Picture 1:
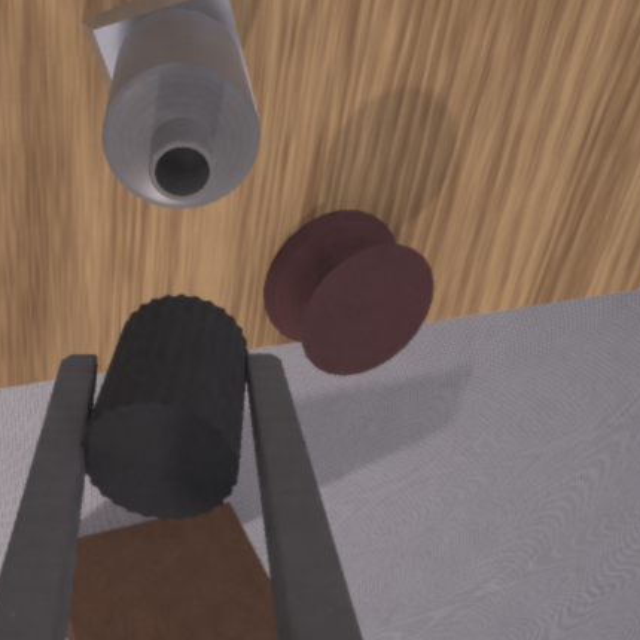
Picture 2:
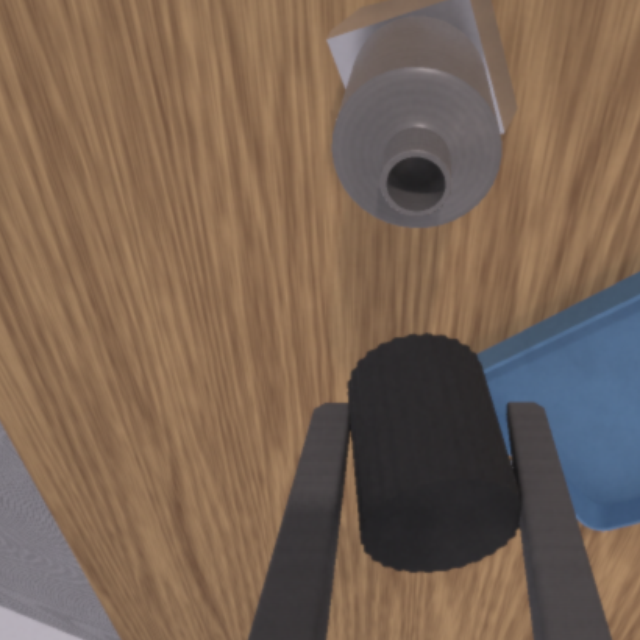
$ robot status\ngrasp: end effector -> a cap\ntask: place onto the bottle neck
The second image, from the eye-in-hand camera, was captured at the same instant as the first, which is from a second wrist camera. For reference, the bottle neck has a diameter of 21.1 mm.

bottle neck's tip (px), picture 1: [182, 172]
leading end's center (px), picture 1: [183, 348]
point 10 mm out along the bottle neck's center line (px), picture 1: [182, 187]
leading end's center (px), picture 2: [416, 383]
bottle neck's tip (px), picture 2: [416, 184]
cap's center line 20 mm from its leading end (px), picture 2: [432, 467]
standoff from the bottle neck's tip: 84.7 mm
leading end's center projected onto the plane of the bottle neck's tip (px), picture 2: [419, 193]
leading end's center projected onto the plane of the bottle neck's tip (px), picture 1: [178, 164]

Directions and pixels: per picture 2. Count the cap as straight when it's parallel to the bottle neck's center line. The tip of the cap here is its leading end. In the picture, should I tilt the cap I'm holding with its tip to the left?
No

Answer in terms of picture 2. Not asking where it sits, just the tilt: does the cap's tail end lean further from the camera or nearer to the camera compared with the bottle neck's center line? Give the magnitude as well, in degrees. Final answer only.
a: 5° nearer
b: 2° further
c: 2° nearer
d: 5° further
d

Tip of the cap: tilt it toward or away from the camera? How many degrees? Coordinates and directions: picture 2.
Away, 5°

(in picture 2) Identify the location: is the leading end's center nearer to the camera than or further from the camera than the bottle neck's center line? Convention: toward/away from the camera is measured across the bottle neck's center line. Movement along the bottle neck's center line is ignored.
further

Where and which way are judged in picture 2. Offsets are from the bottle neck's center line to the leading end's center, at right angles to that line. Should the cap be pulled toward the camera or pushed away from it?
pulled
